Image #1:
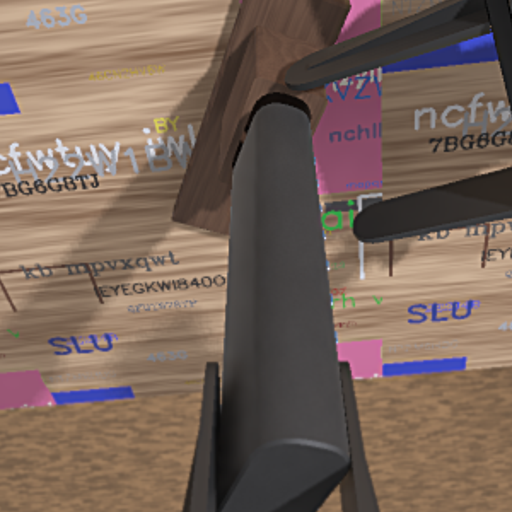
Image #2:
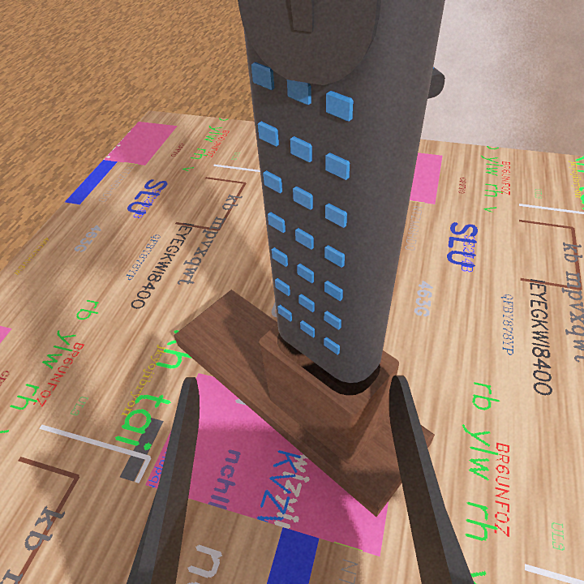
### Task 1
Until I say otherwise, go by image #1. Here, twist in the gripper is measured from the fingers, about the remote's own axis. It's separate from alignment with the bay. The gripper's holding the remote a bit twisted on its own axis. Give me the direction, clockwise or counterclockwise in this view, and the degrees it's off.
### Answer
Clockwise, 19°

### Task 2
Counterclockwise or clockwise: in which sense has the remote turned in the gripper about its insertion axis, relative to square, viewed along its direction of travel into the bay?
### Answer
Clockwise

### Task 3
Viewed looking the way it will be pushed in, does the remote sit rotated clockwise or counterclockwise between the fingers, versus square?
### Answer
clockwise
